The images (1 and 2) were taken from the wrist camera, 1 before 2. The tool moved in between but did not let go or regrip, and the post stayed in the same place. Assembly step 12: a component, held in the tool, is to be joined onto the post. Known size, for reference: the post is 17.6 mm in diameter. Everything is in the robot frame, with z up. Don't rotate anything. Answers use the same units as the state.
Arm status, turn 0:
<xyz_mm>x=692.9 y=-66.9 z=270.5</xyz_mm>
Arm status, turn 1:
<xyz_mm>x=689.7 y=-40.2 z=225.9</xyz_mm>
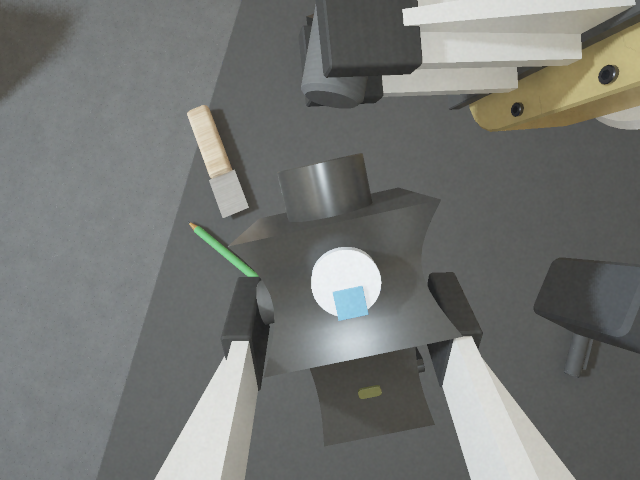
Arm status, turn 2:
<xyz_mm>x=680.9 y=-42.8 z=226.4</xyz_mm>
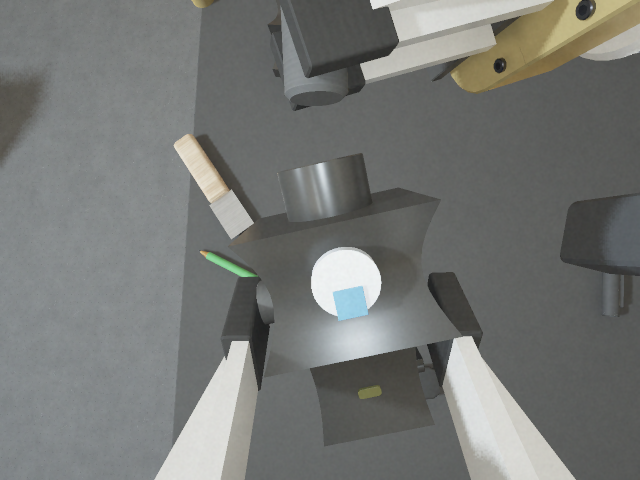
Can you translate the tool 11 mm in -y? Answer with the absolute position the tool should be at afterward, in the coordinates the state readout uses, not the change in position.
x=680.9 y=-53.8 z=226.4
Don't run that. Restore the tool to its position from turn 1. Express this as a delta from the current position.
x=8.8 y=2.6 z=-0.5
